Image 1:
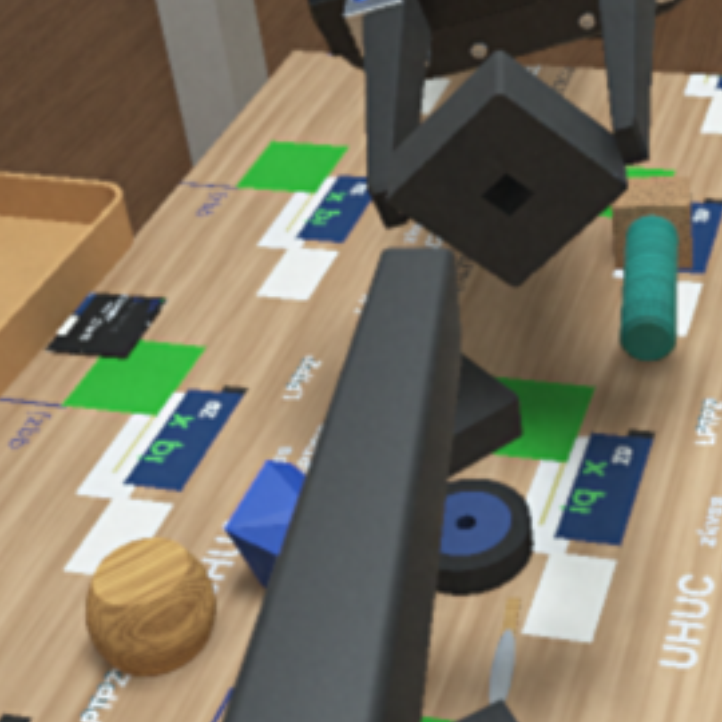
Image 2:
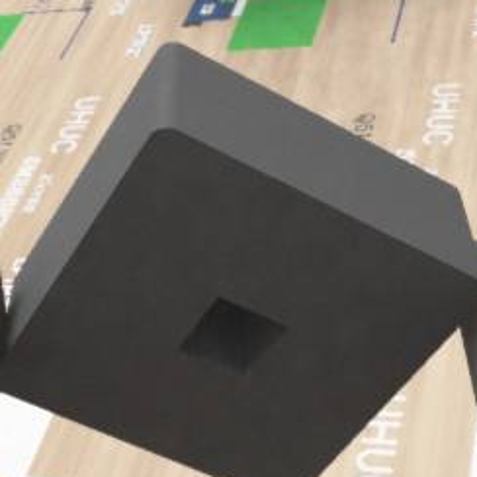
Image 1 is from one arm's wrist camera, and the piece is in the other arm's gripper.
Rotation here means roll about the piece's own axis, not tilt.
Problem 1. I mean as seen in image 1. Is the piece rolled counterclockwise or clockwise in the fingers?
counterclockwise
